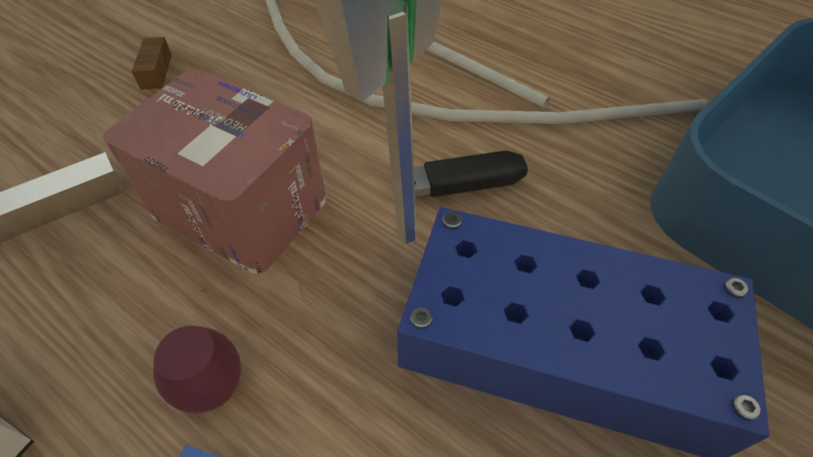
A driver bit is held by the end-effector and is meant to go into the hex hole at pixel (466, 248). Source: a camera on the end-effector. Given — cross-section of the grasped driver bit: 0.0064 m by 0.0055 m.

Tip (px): [407, 235]
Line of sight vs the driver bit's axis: 29 degrees
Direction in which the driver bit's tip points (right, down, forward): [0.05, 0.50, 0.87]
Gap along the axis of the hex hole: 1 mm
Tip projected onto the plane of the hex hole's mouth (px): [407, 236]
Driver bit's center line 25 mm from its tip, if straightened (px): [407, 183]

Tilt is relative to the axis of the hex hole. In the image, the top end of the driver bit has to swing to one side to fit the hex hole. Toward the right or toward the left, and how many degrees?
Toward the right, 2°

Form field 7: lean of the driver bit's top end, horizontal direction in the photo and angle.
Left, 2°

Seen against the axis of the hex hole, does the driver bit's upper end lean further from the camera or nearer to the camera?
Nearer

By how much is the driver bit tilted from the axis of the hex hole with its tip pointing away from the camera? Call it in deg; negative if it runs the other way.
7

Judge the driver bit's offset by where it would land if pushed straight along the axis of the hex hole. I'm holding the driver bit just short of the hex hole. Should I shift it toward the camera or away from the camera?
I should shift it toward the camera.

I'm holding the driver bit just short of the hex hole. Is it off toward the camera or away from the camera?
It's off away from the camera.

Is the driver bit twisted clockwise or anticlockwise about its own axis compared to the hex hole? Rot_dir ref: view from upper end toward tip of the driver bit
Clockwise

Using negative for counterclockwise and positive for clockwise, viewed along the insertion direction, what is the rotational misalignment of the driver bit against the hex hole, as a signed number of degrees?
+20°

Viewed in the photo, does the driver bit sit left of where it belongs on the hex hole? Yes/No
Yes
